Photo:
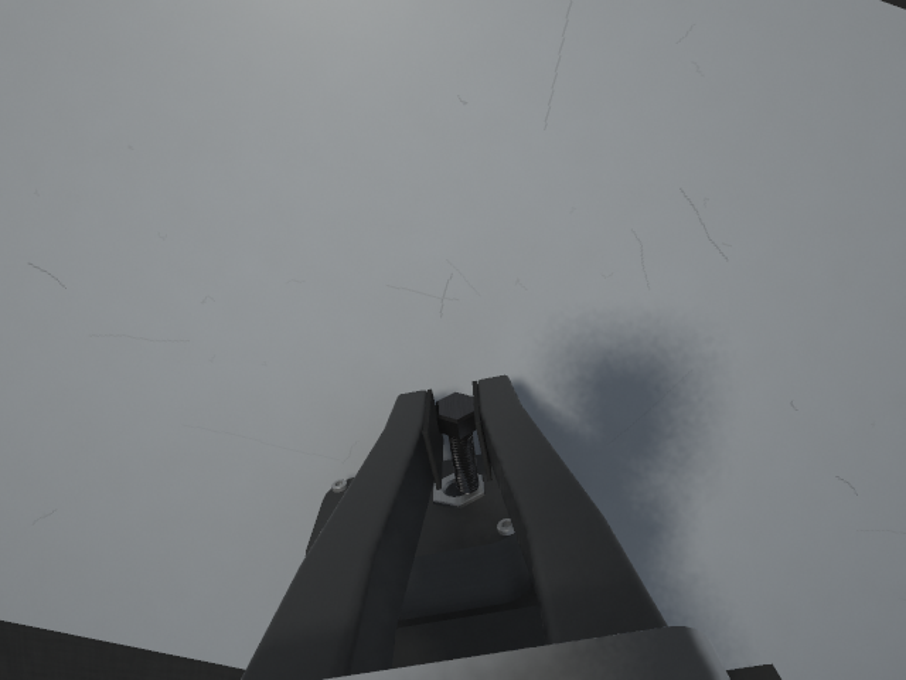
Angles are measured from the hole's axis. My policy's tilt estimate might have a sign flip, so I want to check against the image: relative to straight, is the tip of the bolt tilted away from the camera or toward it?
The tip is tilted away from the camera.
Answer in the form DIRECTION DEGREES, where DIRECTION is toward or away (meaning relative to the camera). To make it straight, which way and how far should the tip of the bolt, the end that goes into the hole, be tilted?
toward 15
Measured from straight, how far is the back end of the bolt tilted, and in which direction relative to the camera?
15°, toward the camera
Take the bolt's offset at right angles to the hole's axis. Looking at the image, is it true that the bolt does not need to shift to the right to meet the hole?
Yes
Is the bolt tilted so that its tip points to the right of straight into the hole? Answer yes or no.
no
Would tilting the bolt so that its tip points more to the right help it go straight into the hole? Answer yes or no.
yes
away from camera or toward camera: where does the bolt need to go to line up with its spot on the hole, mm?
away from camera, 2.1 mm
